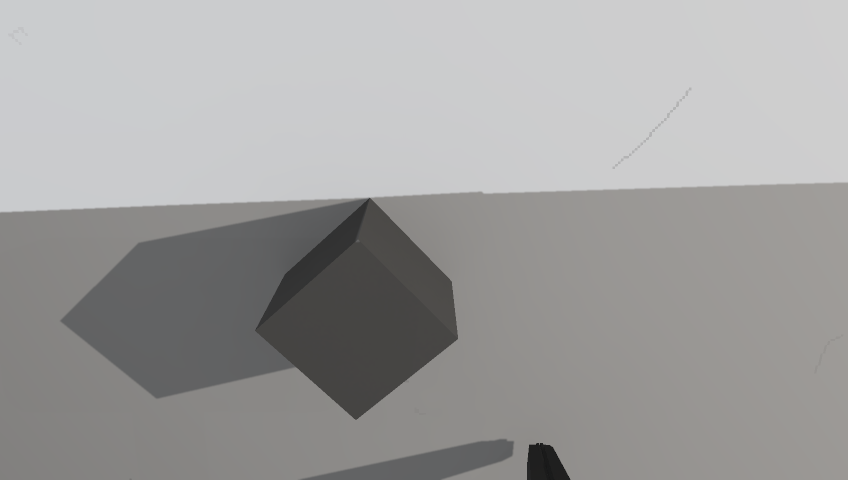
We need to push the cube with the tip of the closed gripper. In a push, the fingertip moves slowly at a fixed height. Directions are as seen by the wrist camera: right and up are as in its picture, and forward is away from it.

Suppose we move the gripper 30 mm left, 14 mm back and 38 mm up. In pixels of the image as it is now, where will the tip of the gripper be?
(413, 300)

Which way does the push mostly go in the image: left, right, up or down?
up

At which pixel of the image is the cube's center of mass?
(363, 303)

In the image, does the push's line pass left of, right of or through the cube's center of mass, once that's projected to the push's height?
Right of it

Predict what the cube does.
It slides, and turns counterclockwise by about 15° (seen from above).
